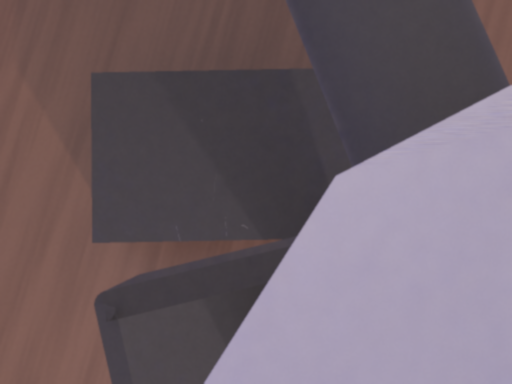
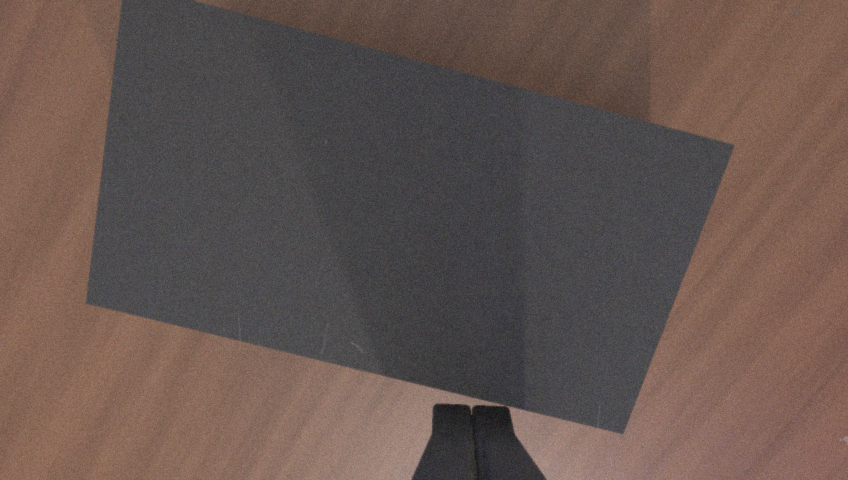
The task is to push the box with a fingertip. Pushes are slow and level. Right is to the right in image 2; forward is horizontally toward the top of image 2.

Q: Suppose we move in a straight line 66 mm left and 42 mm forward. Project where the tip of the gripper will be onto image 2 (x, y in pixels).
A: (156, 239)

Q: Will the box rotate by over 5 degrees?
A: Yes

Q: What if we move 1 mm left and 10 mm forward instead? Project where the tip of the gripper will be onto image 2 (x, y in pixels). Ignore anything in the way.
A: (465, 382)
